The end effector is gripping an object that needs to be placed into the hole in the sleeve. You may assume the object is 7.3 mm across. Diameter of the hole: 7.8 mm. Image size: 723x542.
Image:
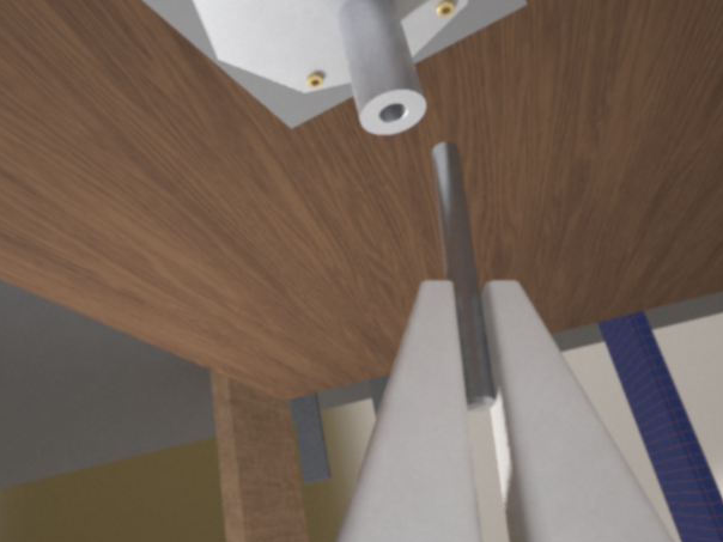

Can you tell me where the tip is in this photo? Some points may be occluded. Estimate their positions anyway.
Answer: [445, 149]
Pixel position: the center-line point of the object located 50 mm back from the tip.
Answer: [465, 313]
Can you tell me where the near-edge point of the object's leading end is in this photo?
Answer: [443, 142]
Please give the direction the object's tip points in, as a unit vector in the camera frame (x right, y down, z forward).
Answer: [0.00, -0.83, 0.55]
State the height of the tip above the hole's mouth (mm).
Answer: 16.8 mm
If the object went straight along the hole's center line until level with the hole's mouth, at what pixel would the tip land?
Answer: [429, 100]
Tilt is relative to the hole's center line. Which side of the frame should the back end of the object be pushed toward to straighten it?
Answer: Right
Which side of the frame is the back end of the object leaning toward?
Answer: Left
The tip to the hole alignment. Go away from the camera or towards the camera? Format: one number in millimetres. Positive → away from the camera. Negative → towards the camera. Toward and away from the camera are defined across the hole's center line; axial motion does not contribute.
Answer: 0.4
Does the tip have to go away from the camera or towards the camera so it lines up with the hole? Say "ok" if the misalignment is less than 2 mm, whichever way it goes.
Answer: ok
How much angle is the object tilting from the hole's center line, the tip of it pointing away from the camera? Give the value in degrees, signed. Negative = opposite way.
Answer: 12.2
